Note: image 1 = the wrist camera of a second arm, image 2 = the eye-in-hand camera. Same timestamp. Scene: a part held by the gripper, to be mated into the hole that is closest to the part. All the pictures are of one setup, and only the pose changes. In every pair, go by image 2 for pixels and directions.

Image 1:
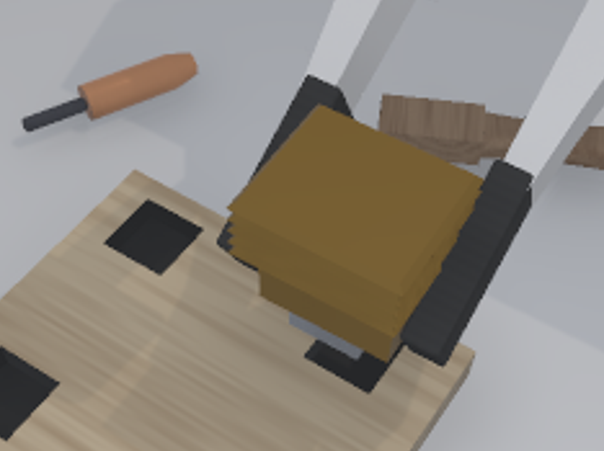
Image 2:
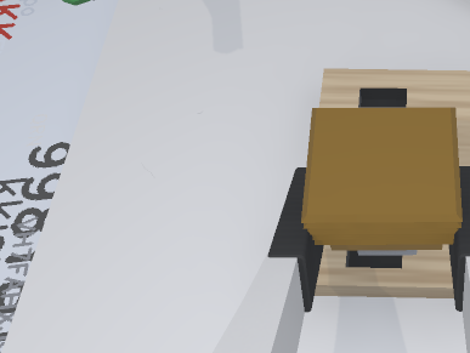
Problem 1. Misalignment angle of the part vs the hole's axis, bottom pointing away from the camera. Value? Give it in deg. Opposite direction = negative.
0
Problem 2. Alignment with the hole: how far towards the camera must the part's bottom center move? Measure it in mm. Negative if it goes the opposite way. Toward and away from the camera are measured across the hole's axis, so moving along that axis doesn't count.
-0.6
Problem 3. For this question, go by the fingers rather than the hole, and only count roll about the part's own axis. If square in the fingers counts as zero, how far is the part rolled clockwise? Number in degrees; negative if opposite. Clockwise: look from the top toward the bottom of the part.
0

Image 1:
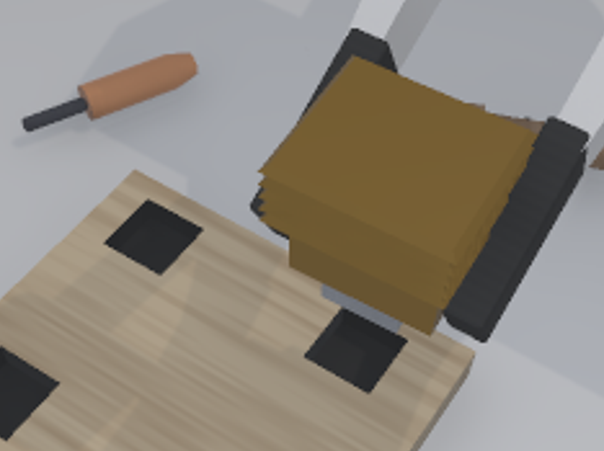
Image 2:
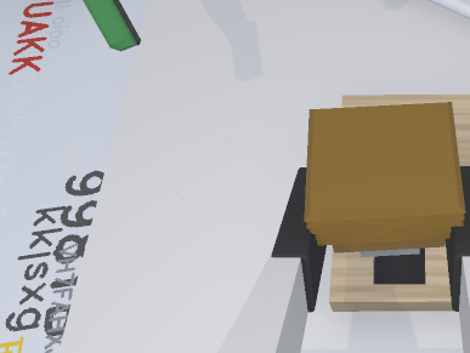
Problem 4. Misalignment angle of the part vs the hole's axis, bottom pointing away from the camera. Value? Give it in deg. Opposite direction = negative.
-2
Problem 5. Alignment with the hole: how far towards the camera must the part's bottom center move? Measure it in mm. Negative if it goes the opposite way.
-0.2
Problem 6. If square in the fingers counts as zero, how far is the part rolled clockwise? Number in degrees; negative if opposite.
-3

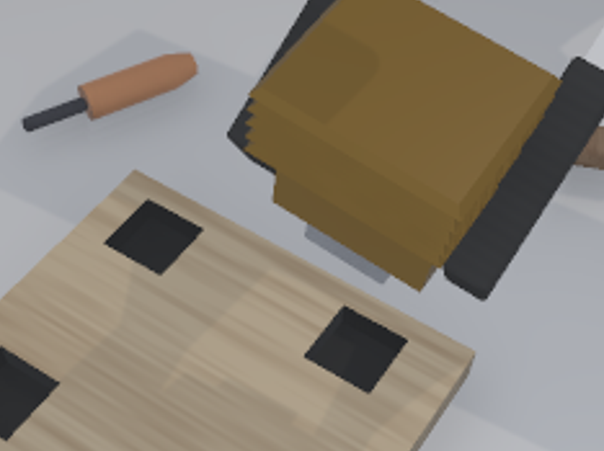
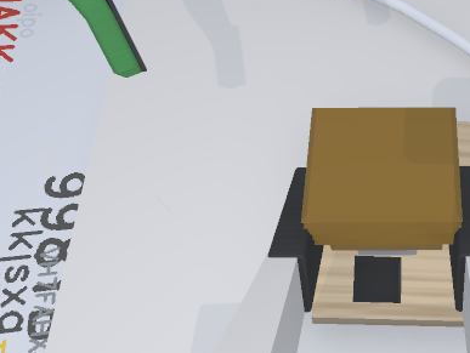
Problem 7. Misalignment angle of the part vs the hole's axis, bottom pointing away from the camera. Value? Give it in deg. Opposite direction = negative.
-2
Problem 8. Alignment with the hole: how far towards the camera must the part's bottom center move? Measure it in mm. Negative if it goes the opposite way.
+2.7
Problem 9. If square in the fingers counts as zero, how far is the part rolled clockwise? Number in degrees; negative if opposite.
0

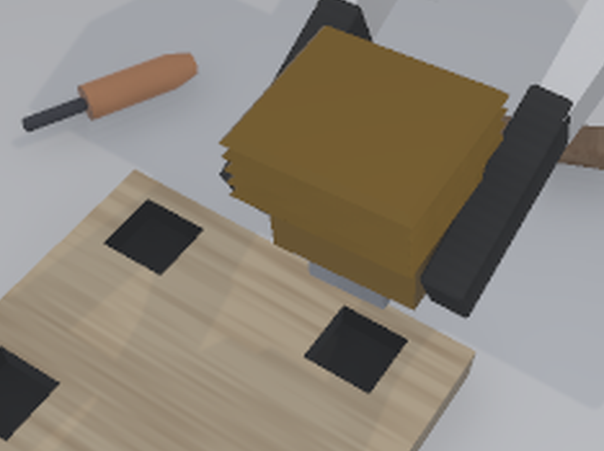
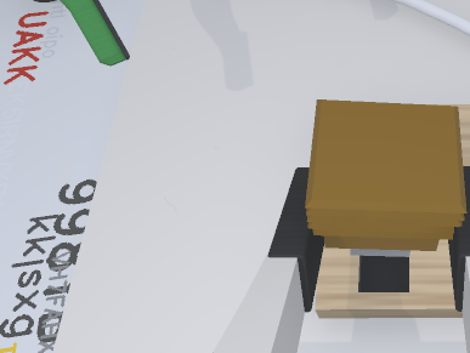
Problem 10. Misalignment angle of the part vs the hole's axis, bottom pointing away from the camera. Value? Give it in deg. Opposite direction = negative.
-4
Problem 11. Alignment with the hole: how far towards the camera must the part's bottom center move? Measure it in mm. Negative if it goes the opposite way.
-0.1
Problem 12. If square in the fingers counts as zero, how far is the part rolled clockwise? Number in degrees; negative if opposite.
0

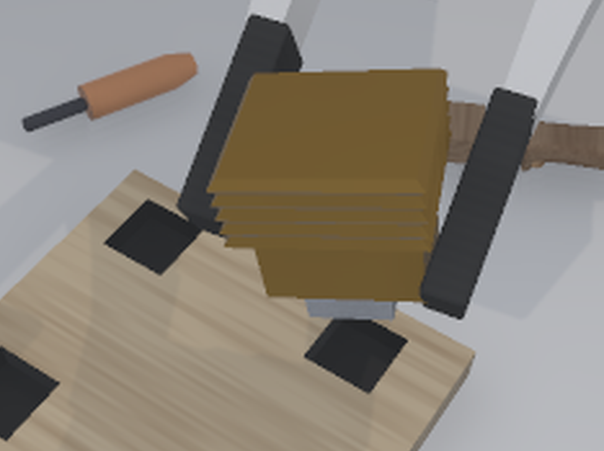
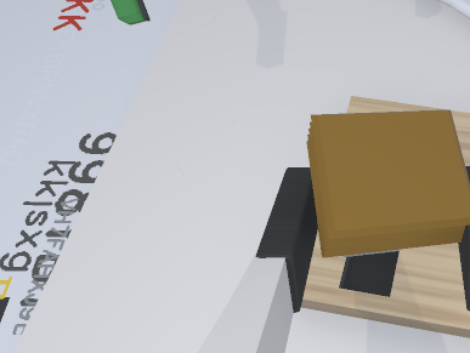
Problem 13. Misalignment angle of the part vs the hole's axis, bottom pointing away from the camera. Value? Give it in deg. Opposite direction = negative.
+5
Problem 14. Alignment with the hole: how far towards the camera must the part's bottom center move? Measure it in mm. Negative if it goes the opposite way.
+2.9
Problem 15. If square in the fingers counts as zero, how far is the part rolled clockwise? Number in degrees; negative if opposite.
-11
